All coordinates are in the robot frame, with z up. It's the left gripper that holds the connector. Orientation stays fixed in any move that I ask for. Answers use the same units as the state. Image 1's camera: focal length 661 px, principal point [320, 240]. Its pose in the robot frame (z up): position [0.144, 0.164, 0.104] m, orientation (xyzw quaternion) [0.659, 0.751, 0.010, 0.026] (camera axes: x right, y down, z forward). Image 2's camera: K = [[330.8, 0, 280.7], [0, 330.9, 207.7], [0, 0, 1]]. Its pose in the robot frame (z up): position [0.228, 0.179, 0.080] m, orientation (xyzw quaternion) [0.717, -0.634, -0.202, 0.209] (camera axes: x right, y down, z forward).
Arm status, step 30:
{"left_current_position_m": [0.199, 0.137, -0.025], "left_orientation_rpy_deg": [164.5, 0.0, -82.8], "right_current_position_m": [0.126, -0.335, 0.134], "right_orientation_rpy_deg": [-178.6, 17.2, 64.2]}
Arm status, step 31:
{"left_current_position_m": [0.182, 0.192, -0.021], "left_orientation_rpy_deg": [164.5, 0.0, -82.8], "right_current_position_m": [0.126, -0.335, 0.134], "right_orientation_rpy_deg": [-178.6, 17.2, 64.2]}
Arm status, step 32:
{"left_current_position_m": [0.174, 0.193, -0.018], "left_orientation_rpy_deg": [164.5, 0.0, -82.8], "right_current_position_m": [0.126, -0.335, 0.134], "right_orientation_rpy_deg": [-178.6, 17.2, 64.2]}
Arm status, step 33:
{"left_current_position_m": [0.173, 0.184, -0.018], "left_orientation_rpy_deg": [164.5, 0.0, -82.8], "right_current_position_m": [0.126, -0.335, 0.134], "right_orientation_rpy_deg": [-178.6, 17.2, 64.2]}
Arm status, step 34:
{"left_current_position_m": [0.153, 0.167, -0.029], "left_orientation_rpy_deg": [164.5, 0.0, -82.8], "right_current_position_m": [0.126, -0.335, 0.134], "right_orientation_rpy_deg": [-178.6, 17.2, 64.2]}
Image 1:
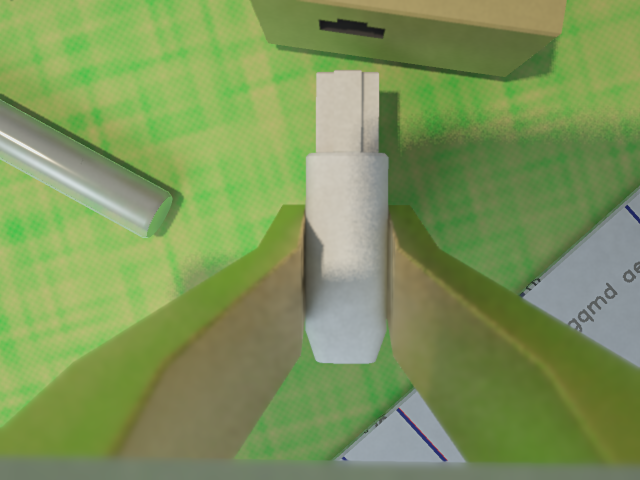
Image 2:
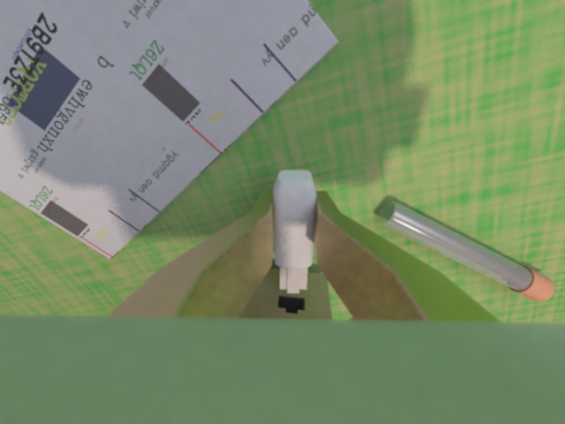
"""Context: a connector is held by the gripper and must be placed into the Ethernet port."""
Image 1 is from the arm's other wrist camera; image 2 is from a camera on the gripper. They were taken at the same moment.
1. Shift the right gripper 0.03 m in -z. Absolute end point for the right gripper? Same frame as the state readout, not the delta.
[0.126, -0.335, 0.104]

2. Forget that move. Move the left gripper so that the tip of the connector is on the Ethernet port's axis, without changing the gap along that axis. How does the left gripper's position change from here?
[0.000, 0.000, 0.004]

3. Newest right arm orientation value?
[-178.6, 17.2, 64.2]
